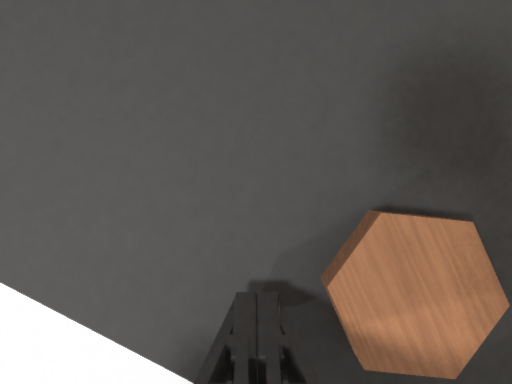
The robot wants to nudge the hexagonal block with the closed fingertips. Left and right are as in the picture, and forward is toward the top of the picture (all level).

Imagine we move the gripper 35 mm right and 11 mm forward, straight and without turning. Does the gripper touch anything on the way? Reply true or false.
true

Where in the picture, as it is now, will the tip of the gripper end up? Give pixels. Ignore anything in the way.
[360, 276]

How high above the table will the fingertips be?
7 mm
